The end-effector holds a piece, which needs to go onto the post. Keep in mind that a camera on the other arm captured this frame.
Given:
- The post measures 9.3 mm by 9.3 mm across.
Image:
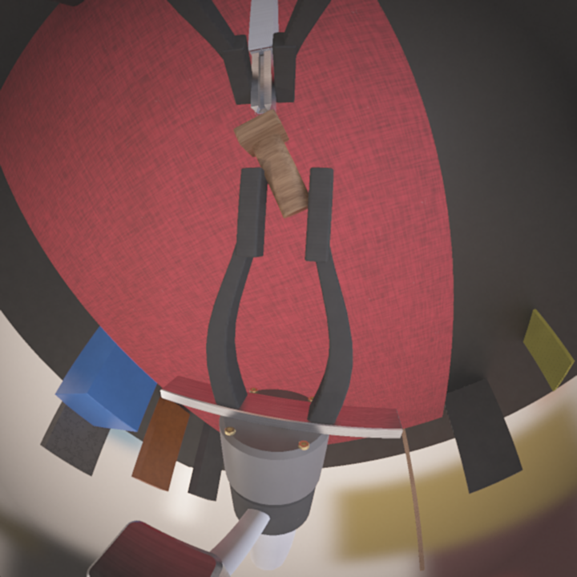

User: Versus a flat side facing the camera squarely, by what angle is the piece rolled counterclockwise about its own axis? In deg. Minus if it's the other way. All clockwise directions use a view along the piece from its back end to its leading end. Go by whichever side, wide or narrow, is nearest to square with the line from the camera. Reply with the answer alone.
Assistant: 4
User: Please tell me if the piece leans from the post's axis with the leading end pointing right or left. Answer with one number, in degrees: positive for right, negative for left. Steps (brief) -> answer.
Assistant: Leading end at (259, 127)
30 mm back along its center line: (286, 183)
If it were straight, that would be at (259, 190)
The difference has a component of 26.0 px right
At about 2.43 px/mm, that's 26.0 / 2.43 = 10.7 mm
Its back end leans asin(10.7 / 30) = 21° that way, so its leading end points left
Final answer: -21
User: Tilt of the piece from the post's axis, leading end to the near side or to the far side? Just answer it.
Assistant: Far side
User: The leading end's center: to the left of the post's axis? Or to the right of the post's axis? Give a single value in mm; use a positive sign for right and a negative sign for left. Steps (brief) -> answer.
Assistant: Leading end at (259, 127), post at (263, 113)
Gap along the axis ≈ 7.6 mm
Pushed straight on, it lands at (259, 113)
Its miss has a component of 4.8 px left
Scale that way ≈ 2.25 px/mm
Offset = 4.8 / 2.25 = 2.1 mm
Final answer: -2.1
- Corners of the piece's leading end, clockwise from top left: (232, 129), (273, 107), (282, 126), (247, 144)
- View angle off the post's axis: 60°
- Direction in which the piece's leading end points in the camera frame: [-0.40, -0.91, -0.08]
